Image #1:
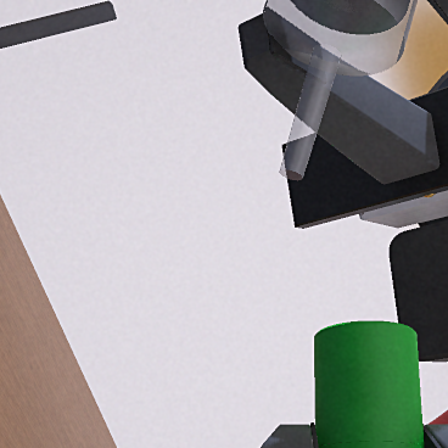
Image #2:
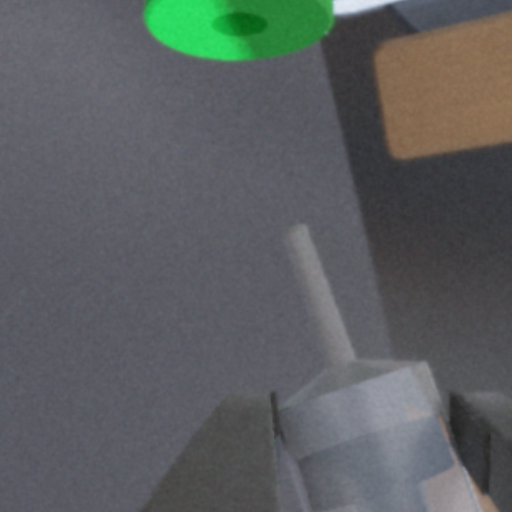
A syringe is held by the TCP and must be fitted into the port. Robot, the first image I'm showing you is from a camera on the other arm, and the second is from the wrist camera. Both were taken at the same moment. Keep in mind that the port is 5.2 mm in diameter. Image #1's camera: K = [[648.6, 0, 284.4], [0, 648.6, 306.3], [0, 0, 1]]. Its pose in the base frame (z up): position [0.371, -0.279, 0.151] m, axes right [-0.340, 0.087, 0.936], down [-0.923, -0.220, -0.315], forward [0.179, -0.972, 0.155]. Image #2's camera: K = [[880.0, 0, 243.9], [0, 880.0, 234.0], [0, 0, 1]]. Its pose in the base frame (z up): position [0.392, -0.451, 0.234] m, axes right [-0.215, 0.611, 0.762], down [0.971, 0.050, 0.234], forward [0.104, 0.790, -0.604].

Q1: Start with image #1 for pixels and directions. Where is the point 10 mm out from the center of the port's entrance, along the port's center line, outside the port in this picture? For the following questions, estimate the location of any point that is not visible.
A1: (362, 280)

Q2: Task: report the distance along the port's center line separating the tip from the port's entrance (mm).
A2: 12 mm

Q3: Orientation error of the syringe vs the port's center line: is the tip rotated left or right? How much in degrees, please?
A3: left, 16.4 deg

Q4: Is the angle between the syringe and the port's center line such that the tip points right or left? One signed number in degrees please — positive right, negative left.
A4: -16.4

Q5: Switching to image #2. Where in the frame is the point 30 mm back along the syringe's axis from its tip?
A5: (373, 458)

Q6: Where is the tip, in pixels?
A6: (293, 229)

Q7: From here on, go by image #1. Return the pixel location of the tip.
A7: (290, 175)

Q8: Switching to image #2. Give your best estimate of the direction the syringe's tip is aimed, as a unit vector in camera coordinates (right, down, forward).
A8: [-0.31, -0.93, 0.21]

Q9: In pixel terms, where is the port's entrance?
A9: (239, 24)

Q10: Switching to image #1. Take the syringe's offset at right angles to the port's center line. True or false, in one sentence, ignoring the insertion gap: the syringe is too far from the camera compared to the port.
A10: False, it is not too far from the camera.

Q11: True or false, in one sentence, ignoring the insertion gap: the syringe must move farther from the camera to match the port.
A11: True, it must move farther from the camera.

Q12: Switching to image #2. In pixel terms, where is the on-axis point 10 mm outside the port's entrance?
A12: (239, 128)

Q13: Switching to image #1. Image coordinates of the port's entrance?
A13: (364, 334)

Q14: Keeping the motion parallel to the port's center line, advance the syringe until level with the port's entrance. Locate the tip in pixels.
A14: (291, 263)

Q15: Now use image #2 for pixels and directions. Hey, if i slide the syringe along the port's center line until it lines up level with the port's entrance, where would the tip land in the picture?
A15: (292, 135)

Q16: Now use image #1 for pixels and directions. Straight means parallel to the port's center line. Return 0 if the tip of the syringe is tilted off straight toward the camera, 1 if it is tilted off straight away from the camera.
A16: 1

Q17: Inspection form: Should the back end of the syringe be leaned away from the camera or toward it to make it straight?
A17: The back end should be leaned 7.0° away from the camera.
